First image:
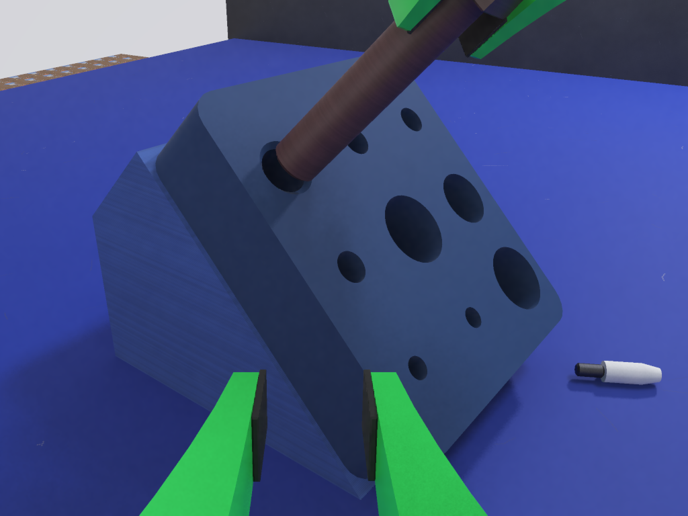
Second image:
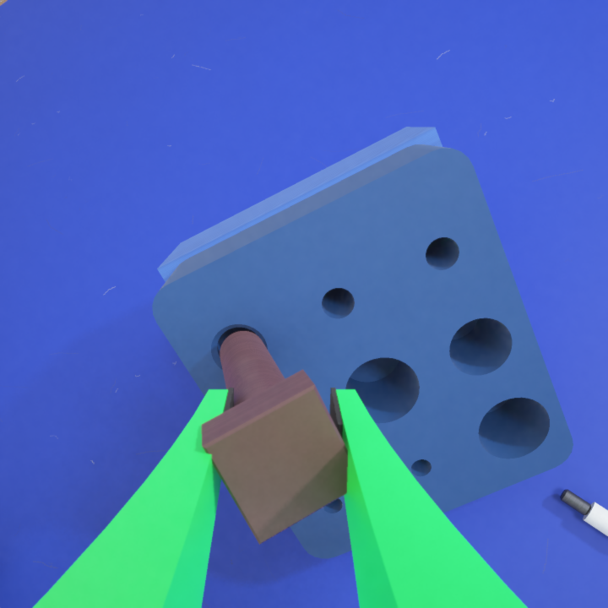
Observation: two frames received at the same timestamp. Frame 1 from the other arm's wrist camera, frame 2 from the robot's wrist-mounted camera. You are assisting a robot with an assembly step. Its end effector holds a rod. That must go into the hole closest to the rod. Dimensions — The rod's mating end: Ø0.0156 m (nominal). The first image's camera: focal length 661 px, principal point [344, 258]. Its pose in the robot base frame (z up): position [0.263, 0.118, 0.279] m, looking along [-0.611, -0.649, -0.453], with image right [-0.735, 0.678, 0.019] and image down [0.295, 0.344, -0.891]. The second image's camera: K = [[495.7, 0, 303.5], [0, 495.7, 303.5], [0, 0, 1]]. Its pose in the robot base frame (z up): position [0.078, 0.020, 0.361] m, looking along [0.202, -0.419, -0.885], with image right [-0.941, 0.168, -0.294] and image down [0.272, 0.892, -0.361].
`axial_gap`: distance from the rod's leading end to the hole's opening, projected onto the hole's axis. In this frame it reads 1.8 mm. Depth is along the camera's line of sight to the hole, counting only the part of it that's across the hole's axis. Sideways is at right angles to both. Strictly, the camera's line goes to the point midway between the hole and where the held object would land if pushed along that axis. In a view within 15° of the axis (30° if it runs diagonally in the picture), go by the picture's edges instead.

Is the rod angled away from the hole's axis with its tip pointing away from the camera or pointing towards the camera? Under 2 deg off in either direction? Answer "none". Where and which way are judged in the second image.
Away

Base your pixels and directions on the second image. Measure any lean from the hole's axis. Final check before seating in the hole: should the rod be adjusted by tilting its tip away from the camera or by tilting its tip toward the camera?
It should be adjusted by tilting its tip 13° toward the camera.

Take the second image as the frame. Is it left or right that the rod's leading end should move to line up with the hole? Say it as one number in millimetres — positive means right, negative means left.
-1

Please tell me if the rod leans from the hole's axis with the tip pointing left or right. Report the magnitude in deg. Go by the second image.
Left, 8 deg

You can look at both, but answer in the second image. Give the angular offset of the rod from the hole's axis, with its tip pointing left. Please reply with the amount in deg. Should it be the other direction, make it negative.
8
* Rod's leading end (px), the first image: [292, 164]
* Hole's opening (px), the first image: [286, 167]
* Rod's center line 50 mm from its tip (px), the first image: [402, 52]
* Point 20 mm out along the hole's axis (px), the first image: [321, 133]
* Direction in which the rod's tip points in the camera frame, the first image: [-0.66, 0.57, 0.49]
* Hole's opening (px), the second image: [239, 350]
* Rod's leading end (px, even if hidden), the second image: [242, 352]
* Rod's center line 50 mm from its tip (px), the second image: [261, 400]
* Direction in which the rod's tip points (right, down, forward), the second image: [-0.21, -0.15, 0.97]
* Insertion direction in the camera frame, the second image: [-0.03, -0.34, 0.94]
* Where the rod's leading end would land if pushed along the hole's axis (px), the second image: [242, 350]
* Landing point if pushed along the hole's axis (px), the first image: [289, 167]
